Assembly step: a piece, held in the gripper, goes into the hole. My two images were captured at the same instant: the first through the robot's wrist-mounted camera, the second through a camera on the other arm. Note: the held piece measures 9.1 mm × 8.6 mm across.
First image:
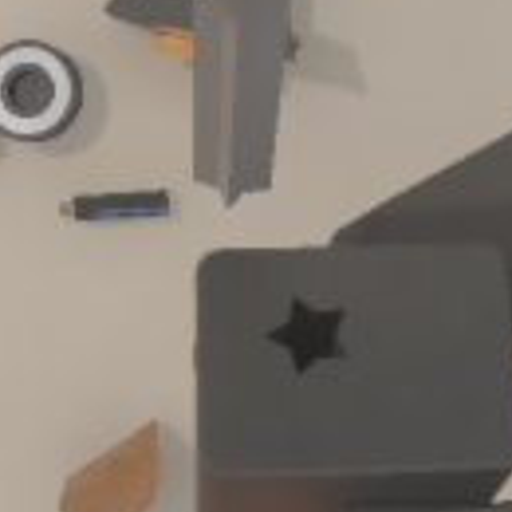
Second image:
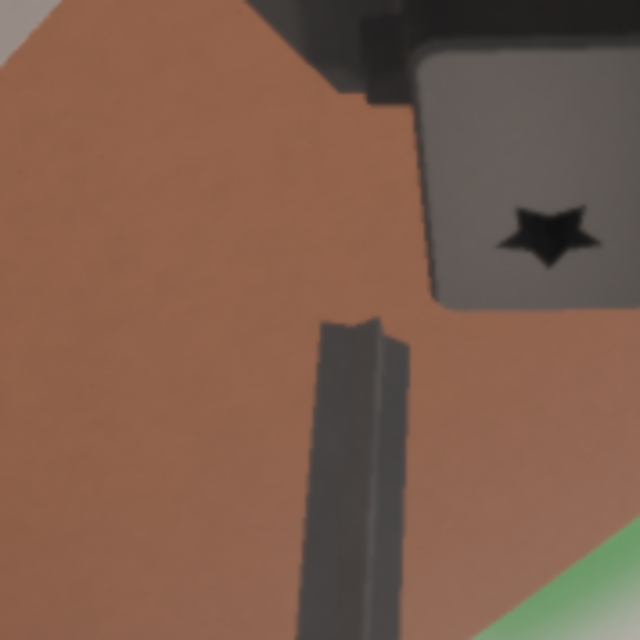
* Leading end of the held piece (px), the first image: (233, 174)
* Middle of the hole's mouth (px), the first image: (310, 334)
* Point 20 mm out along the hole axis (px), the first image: (326, 261)
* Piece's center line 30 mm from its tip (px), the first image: (241, 29)
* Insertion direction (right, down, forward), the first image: [0.05, 0.57, 0.82]
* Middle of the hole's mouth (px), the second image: (549, 235)
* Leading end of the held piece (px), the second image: (360, 340)
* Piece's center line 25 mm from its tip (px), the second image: (345, 588)
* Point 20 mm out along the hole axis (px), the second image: (557, 428)
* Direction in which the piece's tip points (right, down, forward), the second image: [0.02, -0.76, 0.65]
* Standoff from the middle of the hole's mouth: 5.7 mm
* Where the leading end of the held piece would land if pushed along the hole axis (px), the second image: (363, 291)
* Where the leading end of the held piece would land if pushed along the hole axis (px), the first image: (231, 197)
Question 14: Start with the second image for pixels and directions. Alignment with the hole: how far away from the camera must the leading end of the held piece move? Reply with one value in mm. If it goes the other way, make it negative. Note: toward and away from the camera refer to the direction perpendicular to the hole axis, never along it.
-9.3
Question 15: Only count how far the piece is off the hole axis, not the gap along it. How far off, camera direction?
9.3 mm too far from the camera.
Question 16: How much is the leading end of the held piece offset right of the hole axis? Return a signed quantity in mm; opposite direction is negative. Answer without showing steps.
-17.4
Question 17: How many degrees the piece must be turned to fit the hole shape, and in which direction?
8° clockwise
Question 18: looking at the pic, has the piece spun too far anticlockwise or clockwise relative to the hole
anticlockwise
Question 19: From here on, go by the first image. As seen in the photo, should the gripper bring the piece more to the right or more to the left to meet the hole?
It should bring it more to the right.
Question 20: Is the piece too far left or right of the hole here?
left
